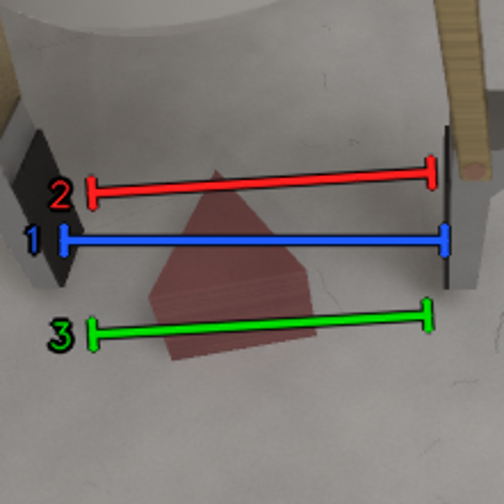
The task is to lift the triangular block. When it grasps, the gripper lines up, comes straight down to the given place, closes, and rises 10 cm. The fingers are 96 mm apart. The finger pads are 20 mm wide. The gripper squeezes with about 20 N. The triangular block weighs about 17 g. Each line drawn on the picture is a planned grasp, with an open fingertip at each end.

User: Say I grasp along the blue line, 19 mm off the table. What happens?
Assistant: It's held firmly, and lifts cleanly.
